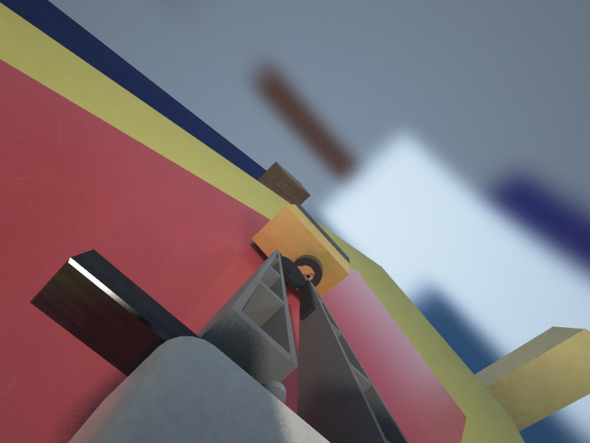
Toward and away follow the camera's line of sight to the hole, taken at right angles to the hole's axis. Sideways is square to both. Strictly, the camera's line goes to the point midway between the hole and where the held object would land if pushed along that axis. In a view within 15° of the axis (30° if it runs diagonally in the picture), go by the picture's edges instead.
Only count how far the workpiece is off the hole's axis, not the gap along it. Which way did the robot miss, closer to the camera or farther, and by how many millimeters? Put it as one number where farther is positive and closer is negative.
-8.8 mm
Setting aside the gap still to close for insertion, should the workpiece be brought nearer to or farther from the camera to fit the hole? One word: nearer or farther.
farther
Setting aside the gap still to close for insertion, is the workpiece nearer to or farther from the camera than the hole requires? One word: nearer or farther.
nearer
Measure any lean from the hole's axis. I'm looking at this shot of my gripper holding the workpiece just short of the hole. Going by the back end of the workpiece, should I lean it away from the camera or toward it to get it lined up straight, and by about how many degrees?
Away from the camera, 8°
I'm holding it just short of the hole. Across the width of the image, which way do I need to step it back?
To the left.
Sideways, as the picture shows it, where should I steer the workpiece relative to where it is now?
Further left
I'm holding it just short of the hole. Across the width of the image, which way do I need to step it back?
To the left.
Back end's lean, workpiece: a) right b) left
b
